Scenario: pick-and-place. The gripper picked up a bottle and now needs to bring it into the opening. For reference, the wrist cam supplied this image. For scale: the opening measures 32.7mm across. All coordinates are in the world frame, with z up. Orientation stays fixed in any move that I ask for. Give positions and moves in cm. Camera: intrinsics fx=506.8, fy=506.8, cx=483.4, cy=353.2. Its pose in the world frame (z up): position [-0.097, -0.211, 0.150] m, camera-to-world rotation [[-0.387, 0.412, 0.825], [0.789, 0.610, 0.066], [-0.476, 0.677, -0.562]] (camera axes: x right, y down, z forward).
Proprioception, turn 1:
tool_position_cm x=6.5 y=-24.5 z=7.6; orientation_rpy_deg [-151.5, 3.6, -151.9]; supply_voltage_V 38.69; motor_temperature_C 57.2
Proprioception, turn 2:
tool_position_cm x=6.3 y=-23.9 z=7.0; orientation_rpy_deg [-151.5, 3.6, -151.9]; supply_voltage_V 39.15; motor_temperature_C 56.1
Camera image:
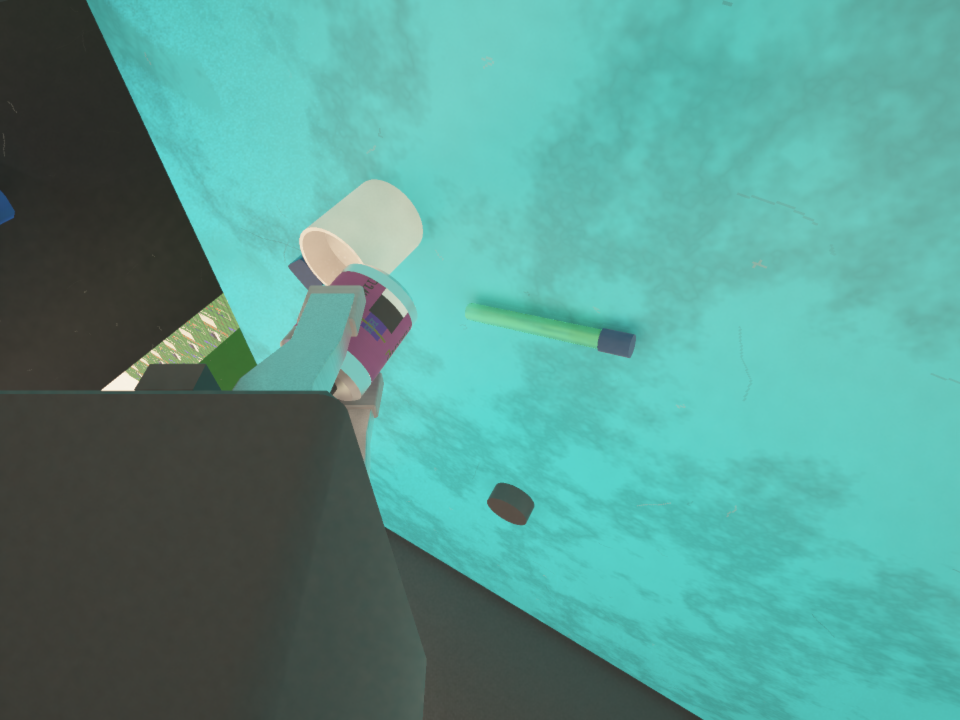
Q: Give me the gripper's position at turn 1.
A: x=6.5 y=-24.5 z=7.6
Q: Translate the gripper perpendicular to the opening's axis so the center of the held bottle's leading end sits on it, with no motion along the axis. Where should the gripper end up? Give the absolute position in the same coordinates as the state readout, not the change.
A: x=8.6 y=-26.5 z=7.0
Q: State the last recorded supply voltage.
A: 39.15 V
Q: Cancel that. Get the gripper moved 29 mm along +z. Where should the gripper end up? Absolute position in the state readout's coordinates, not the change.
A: x=6.3 y=-23.9 z=9.9
